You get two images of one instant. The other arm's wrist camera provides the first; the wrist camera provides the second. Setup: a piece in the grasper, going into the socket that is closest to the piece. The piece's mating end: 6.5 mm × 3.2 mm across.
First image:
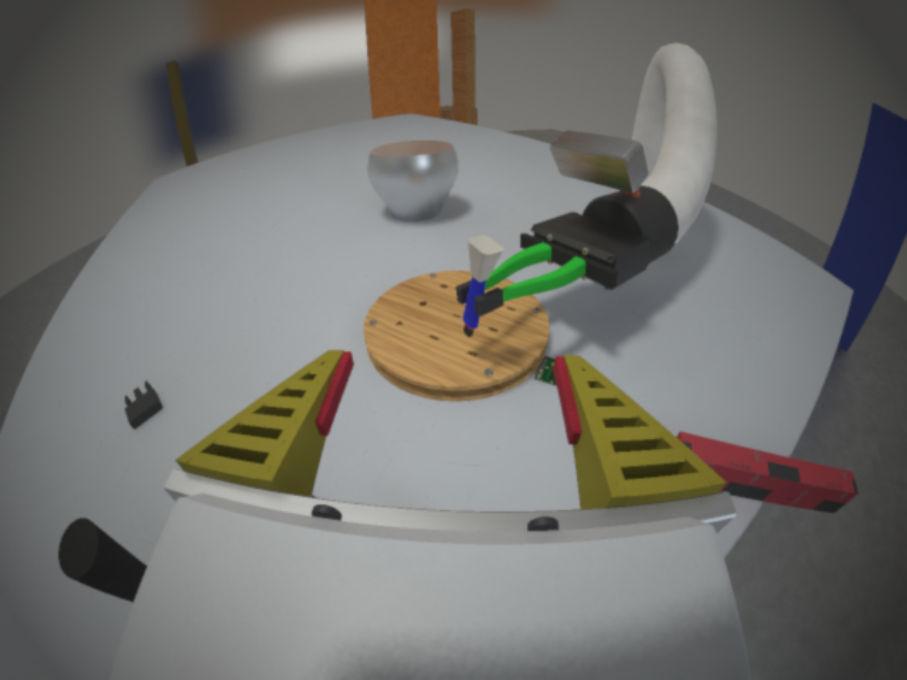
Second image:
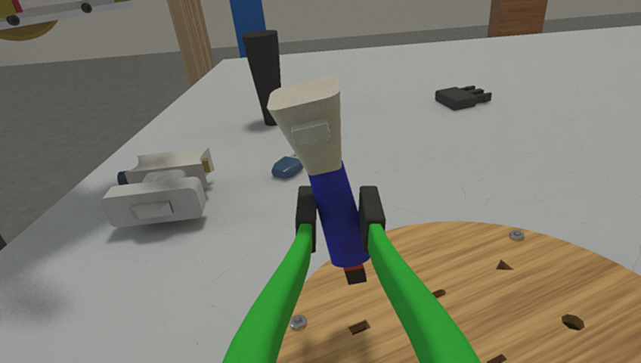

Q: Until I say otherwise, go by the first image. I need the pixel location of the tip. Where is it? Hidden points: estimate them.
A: [467, 334]

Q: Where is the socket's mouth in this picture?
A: [472, 353]

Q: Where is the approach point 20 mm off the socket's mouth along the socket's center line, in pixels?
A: [472, 331]

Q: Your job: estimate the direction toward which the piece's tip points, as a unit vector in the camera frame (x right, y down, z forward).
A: [-0.12, 0.69, 0.71]

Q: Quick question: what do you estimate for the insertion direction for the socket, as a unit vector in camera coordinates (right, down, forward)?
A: [0.02, 0.76, 0.65]

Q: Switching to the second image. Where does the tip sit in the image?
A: [357, 280]

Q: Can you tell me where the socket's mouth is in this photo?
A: [359, 327]

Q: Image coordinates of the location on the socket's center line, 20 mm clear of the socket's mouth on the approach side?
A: [356, 287]

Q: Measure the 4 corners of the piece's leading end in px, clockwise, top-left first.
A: [347, 278], [366, 275], [367, 282], [348, 285]

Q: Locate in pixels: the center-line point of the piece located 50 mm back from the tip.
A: [322, 159]

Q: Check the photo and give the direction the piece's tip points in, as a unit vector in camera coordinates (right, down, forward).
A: [0.24, 0.80, 0.55]

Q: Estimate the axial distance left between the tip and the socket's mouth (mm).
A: 19.4 mm

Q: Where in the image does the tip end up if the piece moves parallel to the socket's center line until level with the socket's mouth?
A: [359, 318]

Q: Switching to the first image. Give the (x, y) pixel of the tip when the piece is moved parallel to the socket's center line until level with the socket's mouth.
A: [467, 355]

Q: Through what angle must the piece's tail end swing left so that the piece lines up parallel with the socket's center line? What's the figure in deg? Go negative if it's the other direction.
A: 8

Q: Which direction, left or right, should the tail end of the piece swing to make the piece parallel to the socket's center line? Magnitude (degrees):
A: left, 8 deg

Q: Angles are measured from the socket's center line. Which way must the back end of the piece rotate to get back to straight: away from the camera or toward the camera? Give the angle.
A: Away from the camera, 5°

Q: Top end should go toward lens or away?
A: away

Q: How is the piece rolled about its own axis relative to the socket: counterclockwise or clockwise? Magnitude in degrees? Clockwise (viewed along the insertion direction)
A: clockwise, 22 deg

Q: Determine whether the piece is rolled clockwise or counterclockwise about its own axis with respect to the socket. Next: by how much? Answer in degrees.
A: clockwise, 22 deg

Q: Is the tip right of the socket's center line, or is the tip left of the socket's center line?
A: left

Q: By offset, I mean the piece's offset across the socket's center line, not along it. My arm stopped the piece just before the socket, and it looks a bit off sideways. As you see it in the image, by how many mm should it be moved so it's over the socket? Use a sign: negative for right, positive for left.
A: -3.3 mm

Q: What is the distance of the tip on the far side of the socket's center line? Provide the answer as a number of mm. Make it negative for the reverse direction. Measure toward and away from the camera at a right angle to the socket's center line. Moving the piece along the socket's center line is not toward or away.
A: -1.9

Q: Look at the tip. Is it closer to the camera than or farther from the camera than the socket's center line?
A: closer
